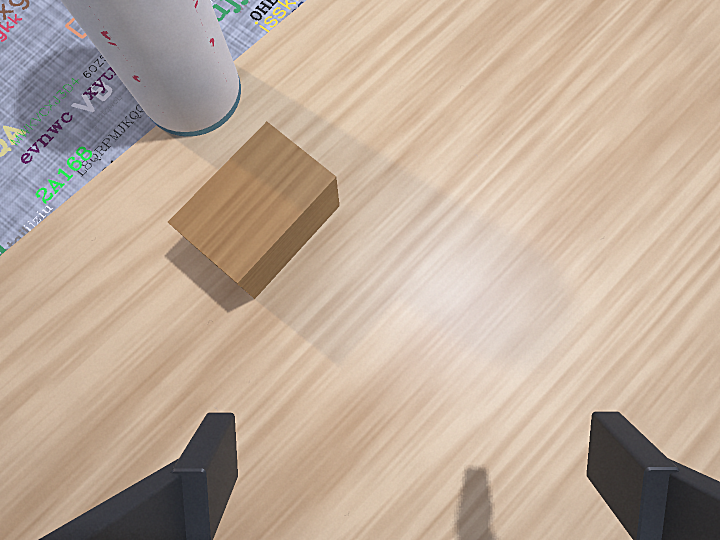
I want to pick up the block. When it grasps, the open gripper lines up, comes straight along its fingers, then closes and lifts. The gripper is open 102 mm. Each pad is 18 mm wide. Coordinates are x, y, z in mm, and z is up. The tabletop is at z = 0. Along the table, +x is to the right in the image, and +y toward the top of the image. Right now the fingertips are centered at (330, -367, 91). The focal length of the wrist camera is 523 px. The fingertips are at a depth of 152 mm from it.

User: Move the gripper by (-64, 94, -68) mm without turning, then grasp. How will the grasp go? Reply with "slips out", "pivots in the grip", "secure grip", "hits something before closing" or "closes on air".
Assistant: secure grip

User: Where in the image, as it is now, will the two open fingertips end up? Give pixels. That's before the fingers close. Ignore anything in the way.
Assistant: (144, 217) and (365, 216)

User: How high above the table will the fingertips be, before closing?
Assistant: 23 mm
